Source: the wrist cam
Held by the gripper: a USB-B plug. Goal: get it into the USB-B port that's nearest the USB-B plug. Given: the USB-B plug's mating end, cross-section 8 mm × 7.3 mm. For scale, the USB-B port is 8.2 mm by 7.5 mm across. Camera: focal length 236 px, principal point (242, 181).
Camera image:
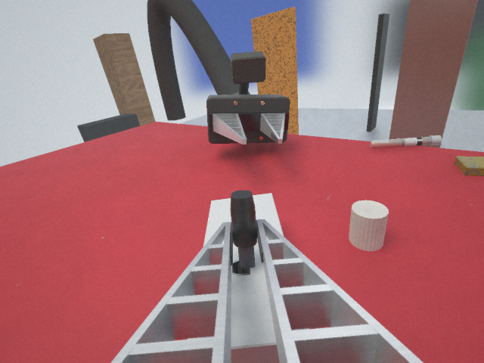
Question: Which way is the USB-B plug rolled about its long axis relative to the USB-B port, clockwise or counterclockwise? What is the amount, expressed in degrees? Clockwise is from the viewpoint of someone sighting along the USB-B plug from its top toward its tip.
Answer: Counterclockwise, 1°
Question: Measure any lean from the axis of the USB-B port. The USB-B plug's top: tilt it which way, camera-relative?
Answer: Toward the camera.
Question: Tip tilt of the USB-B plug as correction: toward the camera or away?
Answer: As correction, the tip should be tilted 8° away from the camera.
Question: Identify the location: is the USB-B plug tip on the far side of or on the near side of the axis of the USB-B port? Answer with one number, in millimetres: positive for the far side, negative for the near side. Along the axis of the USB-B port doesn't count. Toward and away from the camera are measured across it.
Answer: 0.1
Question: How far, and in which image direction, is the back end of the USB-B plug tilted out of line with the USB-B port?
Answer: 4° to the right
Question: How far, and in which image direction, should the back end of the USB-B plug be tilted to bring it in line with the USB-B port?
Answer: 4° to the left
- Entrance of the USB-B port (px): (239, 267)
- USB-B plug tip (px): (247, 262)
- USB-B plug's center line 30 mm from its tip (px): (242, 206)
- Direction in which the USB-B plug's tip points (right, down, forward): [0.08, 0.95, 0.32]
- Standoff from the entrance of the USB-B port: 1.8 mm
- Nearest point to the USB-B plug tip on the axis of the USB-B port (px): (239, 264)
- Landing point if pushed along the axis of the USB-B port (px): (247, 265)
